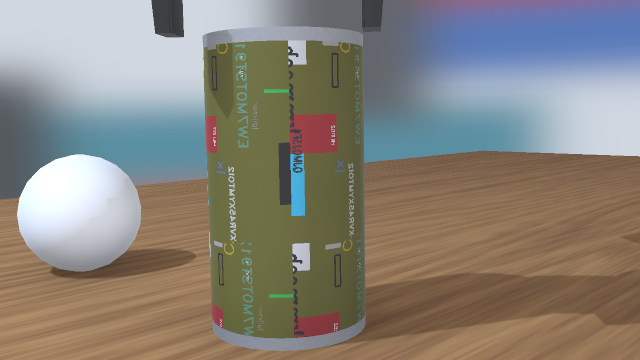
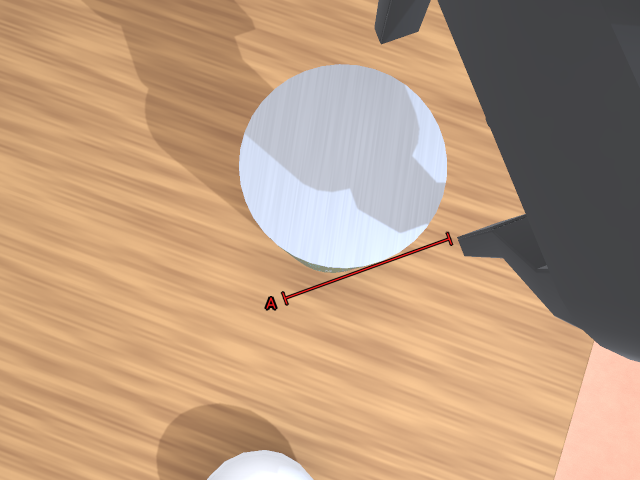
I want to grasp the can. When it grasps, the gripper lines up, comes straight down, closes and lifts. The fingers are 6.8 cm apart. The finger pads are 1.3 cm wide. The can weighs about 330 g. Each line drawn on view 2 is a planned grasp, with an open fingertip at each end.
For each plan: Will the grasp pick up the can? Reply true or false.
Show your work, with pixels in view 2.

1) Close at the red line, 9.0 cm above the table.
Open fingertips: [284, 298] and [449, 238]
Way in: clear.
The fingers overlap it by 3.2 cm from their tips.
They meet a corner or a slope.
That's too steep for friction to hold.
Answer: false
